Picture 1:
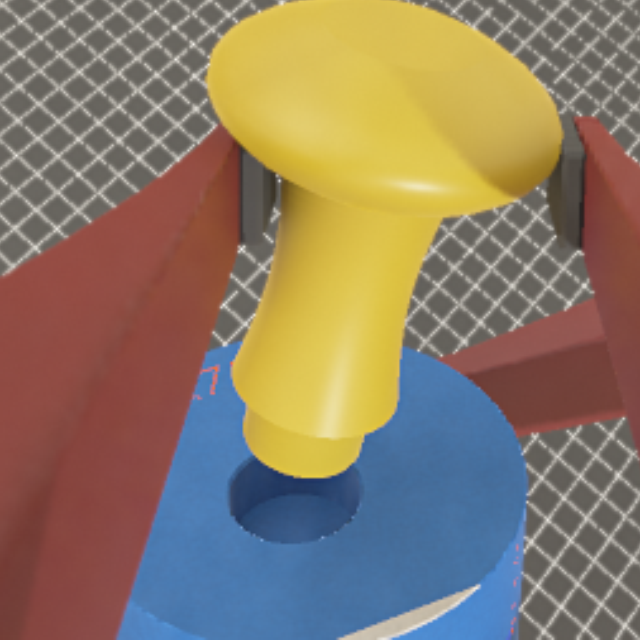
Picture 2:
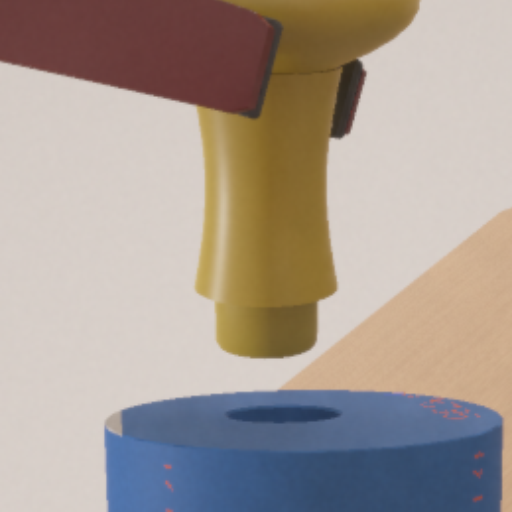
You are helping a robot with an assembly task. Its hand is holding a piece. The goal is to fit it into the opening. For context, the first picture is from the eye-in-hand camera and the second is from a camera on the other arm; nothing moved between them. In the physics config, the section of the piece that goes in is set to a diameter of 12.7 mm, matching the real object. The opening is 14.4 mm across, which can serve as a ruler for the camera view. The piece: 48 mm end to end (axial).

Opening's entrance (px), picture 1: (294, 491)
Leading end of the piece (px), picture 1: (300, 439)
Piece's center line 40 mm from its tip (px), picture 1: (385, 105)
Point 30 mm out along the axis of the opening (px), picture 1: (289, 266)
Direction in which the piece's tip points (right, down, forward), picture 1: [-0.23, 0.90, 0.36]
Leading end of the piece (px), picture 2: (266, 342)
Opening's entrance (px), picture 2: (283, 413)
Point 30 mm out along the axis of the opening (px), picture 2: (280, 170)
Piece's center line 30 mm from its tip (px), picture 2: (265, 94)
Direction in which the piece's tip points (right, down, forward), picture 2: [-0.01, 0.92, 0.39]
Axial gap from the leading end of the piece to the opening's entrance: 9.0 mm
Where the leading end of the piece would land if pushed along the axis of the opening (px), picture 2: (267, 414)
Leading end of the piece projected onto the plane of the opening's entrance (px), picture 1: (302, 503)

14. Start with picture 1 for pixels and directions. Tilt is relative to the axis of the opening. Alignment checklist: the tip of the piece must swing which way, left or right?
right

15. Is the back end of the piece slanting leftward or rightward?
It slants rightward.

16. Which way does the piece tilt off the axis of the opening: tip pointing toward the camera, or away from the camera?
Toward

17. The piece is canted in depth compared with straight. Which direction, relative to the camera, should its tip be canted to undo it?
Away from the camera

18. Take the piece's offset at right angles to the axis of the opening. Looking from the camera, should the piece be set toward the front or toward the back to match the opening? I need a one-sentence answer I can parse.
It should be set toward the back.

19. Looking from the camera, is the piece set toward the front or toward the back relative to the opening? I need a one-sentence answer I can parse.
It is set toward the front.

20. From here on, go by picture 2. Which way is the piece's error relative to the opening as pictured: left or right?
Left

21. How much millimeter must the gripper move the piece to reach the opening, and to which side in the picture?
2.0 mm to the right
